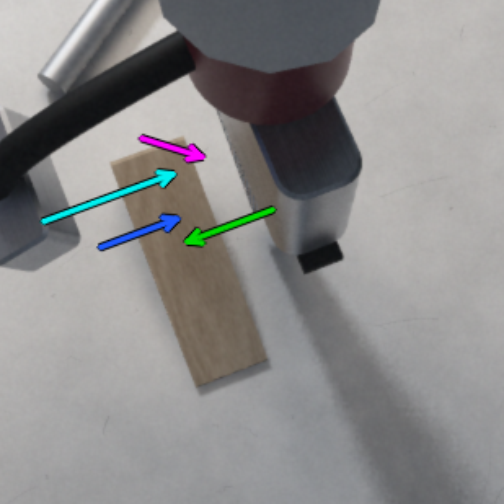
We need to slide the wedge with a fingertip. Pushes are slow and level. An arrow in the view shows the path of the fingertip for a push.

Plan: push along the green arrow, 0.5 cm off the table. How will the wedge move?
It slides along with almost no turn.
